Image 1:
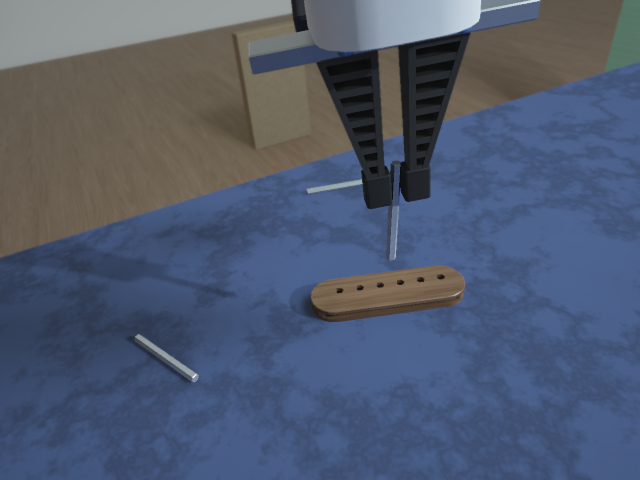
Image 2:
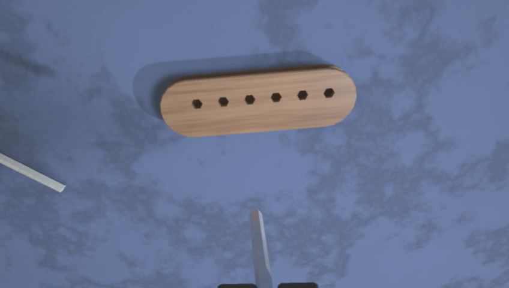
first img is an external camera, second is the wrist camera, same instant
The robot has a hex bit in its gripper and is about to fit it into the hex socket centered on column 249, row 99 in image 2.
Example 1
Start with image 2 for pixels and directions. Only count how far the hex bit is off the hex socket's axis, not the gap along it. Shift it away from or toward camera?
Toward
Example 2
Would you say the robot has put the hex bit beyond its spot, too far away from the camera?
Yes
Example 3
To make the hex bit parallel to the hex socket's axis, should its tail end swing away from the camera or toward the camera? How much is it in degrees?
Away, 2°
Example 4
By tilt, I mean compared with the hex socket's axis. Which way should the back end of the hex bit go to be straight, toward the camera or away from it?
Away from the camera, by 2°.
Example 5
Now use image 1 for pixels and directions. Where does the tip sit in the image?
[390, 258]
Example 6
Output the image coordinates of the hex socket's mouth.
[379, 285]
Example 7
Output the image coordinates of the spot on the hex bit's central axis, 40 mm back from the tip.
[395, 177]
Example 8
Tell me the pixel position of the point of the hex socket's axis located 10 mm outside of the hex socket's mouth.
[379, 270]
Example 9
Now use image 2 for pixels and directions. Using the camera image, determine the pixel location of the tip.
[255, 213]
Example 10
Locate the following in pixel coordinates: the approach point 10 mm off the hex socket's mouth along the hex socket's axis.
[250, 109]
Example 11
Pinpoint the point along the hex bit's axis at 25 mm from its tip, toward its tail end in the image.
[262, 273]
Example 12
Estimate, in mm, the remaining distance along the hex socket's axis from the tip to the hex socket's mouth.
40 mm
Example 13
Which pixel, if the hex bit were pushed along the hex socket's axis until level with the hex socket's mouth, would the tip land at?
[252, 154]
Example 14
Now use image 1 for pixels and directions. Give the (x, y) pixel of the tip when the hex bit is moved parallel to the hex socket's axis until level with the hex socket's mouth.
[389, 321]
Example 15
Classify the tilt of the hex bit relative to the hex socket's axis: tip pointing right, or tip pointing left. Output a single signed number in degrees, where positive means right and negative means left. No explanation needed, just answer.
-2
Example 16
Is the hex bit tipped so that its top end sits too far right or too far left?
right
